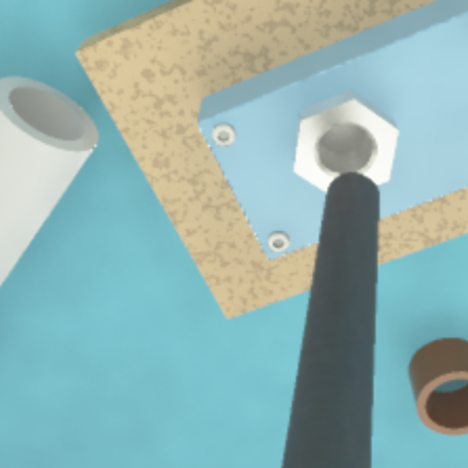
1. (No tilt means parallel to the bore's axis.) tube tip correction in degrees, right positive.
-8
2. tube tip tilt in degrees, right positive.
8
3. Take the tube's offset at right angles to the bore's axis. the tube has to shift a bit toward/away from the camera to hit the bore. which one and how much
toward, 6.0 mm
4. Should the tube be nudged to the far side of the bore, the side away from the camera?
No
